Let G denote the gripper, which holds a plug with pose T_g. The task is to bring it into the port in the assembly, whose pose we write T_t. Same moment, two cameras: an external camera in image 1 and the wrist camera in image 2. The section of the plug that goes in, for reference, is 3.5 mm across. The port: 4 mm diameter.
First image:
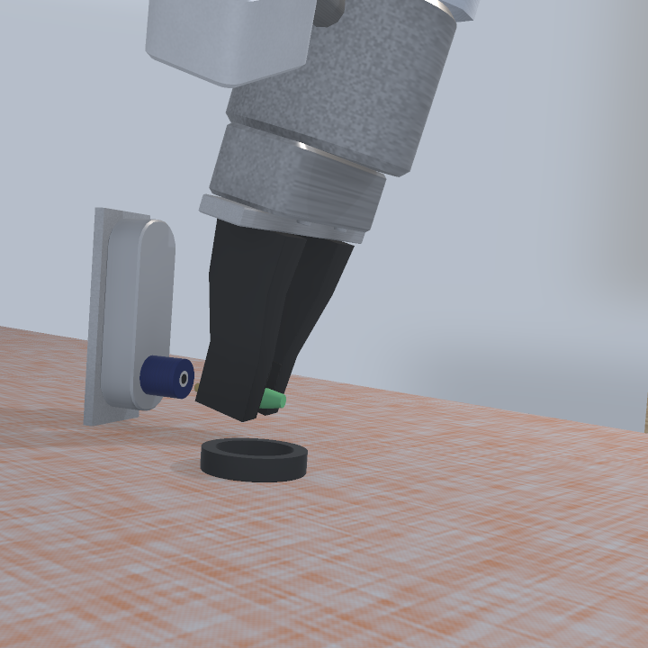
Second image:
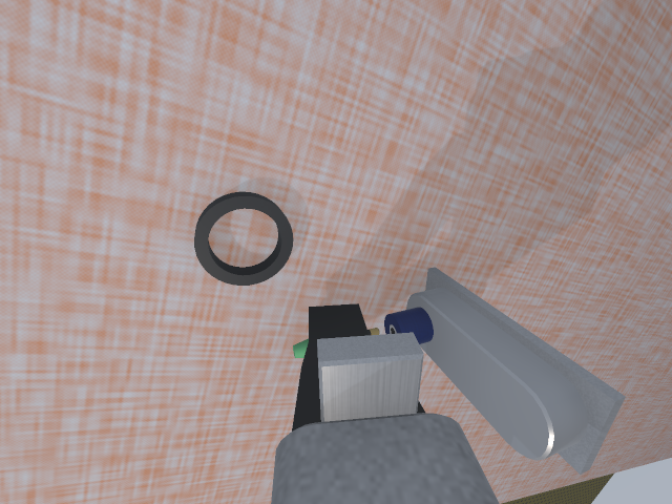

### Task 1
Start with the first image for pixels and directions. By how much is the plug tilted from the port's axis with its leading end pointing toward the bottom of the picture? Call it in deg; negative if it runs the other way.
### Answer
-2
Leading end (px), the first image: (195, 387)
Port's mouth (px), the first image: (183, 378)
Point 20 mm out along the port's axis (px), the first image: (229, 384)
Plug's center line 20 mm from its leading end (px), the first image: (242, 394)
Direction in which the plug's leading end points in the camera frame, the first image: [-0.92, -0.11, 0.36]
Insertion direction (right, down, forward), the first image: [-0.92, -0.08, 0.38]
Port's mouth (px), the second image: (393, 332)
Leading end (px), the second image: (378, 331)
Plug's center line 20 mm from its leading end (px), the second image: (334, 341)
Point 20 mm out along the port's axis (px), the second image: (350, 343)
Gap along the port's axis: 6 mm
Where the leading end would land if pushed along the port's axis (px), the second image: (389, 328)
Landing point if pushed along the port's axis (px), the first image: (183, 385)
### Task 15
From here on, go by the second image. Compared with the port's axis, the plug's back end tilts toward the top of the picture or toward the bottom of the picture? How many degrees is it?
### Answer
0°
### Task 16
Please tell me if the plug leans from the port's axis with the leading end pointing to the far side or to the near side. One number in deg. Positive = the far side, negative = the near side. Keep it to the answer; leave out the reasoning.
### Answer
-2
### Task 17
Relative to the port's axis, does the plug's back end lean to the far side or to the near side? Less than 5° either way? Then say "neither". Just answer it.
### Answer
neither
